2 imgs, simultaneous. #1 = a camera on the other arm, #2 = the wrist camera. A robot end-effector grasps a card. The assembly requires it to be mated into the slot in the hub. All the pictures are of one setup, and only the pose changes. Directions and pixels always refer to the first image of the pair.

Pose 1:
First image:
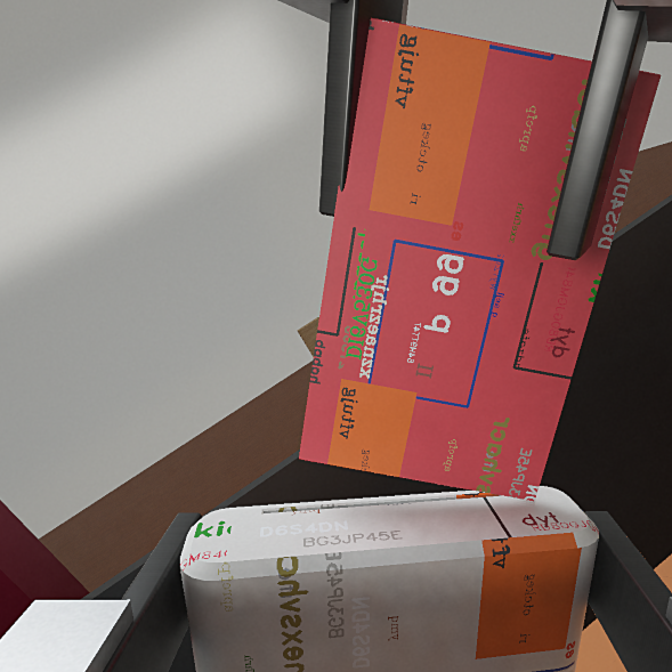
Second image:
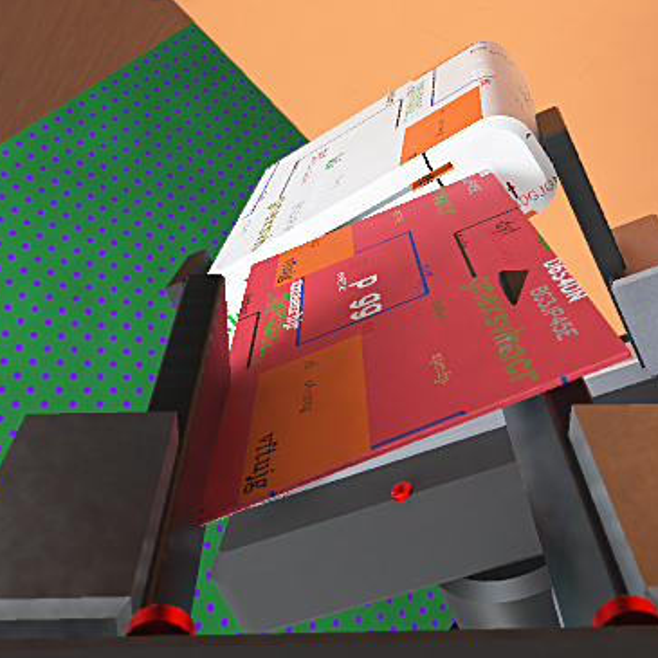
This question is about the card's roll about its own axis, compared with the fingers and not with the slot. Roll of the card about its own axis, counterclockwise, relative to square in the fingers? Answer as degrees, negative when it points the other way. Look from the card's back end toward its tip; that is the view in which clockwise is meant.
+22
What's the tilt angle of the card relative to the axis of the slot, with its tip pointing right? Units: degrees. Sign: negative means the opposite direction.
-10
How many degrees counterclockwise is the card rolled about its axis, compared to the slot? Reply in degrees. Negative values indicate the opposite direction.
-11
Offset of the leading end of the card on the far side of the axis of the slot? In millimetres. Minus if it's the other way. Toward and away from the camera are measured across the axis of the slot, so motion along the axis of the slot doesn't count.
+1.8
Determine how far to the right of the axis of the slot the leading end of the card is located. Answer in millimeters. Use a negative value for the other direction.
+7.0
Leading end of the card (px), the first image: [417, 479]
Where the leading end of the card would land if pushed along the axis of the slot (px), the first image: [416, 499]
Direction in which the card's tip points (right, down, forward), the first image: [-0.18, 0.94, 0.30]

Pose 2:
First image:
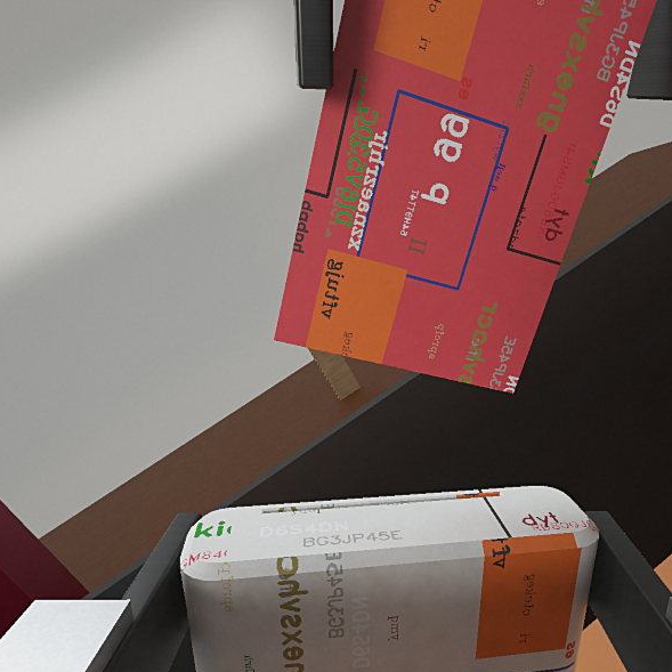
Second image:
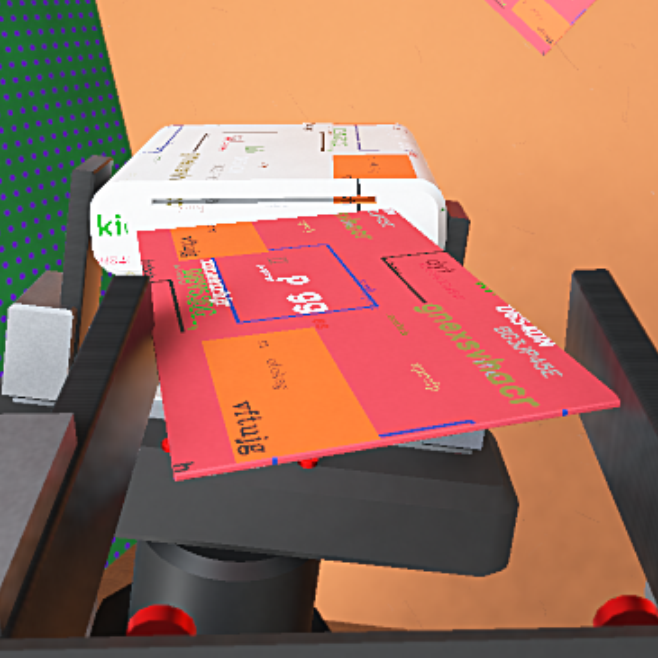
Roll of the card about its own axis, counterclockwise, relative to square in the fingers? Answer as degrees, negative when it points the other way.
0
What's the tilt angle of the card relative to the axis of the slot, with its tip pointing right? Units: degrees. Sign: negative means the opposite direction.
-15
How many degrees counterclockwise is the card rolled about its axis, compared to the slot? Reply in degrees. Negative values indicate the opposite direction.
0
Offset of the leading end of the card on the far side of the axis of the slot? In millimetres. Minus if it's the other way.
+4.8
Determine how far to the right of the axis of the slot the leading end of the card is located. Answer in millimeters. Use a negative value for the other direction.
+2.6
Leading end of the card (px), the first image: [399, 367]
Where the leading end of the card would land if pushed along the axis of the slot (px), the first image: [396, 491]
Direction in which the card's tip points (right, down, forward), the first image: [-0.26, 0.91, 0.32]
